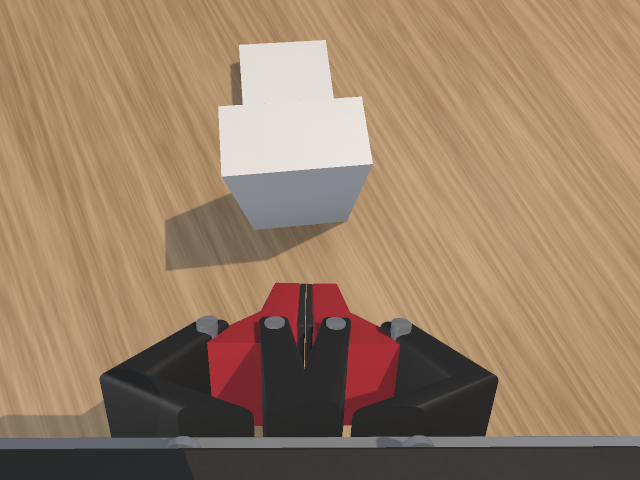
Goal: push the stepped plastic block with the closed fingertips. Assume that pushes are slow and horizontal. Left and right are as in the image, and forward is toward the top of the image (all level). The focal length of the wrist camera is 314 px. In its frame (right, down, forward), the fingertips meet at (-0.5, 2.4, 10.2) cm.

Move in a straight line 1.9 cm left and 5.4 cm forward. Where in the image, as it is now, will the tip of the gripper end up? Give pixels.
(253, 162)

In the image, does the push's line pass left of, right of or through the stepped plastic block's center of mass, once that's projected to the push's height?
Left of it

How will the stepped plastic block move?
It slides, and turns clockwise by about 15° (seen from above).
